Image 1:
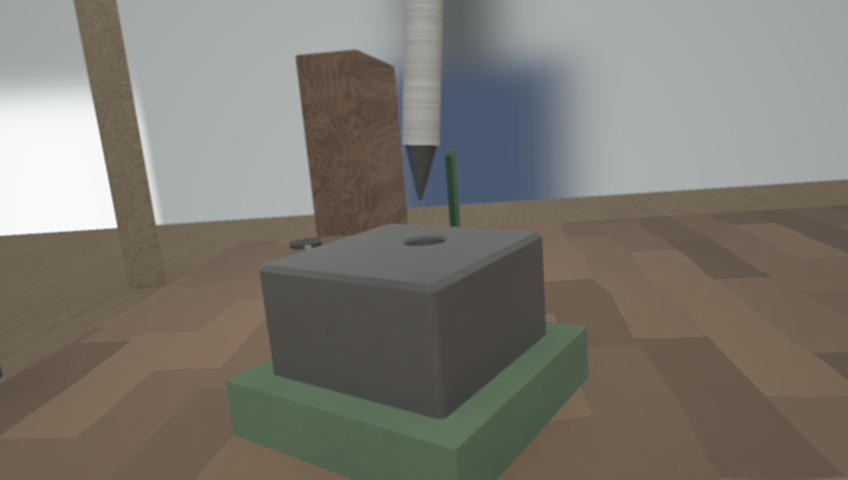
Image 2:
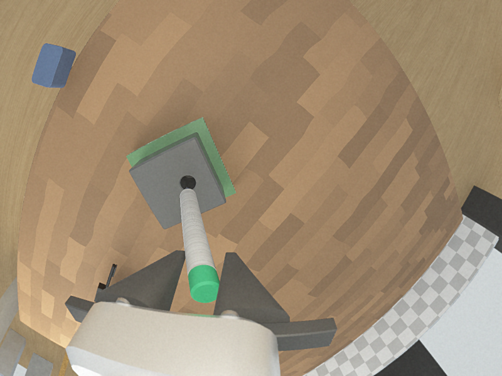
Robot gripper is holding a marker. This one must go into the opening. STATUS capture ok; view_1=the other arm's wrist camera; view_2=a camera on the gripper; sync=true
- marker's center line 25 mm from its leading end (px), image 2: (188, 198)
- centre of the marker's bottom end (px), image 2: (186, 187)
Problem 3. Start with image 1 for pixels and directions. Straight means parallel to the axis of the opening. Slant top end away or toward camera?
toward
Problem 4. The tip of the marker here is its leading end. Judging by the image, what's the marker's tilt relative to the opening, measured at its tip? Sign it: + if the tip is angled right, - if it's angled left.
-6°
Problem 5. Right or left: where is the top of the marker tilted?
right
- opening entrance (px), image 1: (425, 240)
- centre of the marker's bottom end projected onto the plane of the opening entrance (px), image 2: (187, 182)
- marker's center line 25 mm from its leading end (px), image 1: (421, 130)
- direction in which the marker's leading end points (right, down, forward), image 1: [-0.02, 0.99, 0.15]
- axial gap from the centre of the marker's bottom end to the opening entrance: 15.1 mm
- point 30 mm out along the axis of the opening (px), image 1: (418, 159)
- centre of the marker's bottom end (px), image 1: (420, 199)
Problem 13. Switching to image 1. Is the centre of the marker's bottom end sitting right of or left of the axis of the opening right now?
left
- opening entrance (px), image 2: (187, 183)
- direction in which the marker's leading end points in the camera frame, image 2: [-0.31, -0.36, 0.88]
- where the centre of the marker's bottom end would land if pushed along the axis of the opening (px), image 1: (423, 240)
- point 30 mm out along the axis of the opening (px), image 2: (185, 195)
